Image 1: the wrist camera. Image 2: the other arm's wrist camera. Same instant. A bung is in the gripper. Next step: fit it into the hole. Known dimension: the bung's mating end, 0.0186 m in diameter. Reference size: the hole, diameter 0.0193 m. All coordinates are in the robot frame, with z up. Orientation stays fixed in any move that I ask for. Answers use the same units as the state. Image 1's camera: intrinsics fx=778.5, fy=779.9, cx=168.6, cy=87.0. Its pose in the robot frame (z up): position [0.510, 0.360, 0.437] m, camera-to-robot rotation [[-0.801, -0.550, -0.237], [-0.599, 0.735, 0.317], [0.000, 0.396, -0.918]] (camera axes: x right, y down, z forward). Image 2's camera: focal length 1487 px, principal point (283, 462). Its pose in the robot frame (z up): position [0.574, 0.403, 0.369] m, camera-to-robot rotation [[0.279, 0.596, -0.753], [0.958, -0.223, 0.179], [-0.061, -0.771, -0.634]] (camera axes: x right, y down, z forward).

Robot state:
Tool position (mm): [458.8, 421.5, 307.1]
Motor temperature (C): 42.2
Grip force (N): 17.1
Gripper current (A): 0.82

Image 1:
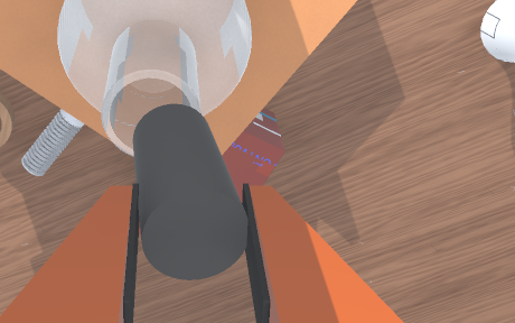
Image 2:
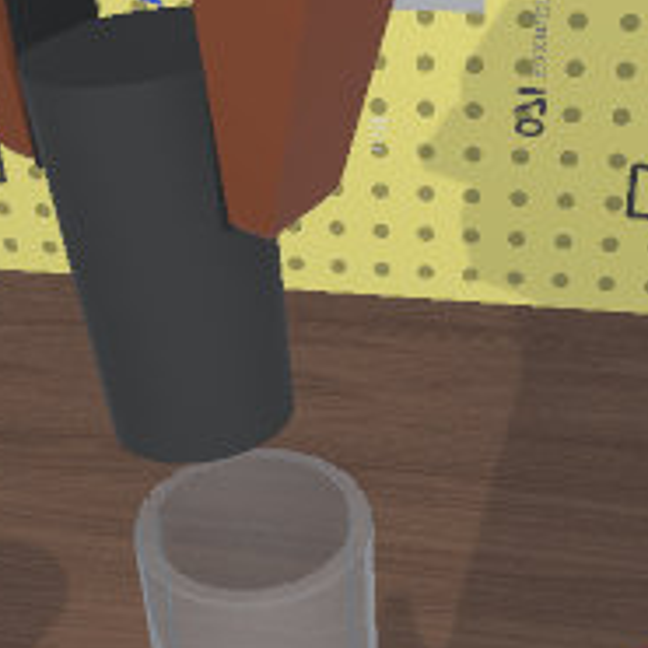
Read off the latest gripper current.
0.82 A
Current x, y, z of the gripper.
[458.8, 421.5, 307.1]
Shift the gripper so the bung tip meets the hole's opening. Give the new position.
[462.8, 424.3, 296.0]
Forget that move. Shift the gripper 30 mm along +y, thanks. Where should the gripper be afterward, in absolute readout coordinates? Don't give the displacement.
[458.8, 451.5, 307.1]
